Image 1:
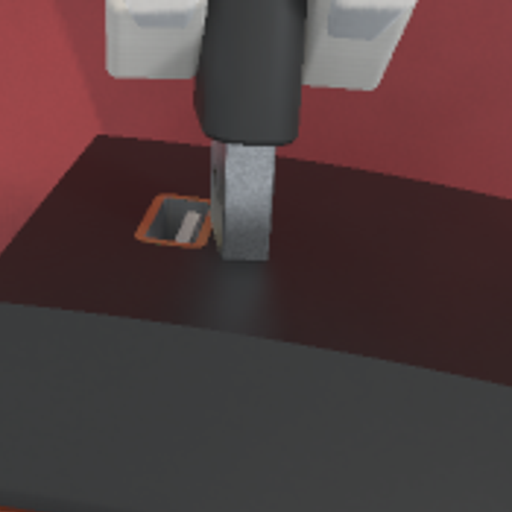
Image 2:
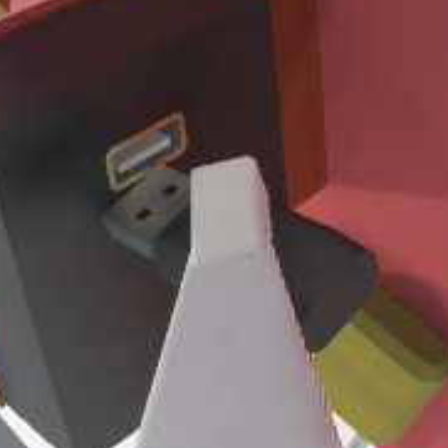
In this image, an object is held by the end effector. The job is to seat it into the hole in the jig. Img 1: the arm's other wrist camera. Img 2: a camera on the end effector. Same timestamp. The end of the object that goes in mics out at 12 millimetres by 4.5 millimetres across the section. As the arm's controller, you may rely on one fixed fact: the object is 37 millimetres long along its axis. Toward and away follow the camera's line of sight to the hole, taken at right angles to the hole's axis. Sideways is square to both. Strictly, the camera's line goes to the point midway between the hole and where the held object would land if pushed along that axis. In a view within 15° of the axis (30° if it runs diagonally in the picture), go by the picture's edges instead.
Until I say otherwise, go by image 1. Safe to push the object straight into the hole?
Not yet. Turn the object 13° clockwise, as seen from its rear end. Move the object 5.9 mm left and 4.3 mm away from the camera. Then guide it straight in.
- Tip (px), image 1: (237, 238)
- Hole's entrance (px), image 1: (179, 219)
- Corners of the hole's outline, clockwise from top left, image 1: (165, 197), (211, 203), (195, 244), (143, 238)
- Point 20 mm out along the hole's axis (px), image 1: (190, 32)
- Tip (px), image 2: (135, 199)
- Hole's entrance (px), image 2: (147, 151)
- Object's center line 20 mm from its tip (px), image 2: (236, 250)
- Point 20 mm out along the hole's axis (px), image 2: (250, 200)
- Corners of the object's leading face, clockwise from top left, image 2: (100, 215), (159, 162), (169, 184), (111, 237)
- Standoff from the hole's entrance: 0.3 mm
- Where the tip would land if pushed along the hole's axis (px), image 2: (134, 199)
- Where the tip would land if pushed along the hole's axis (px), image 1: (237, 240)
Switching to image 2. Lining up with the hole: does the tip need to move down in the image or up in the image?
Up
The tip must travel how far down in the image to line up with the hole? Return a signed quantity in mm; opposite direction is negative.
-6.9
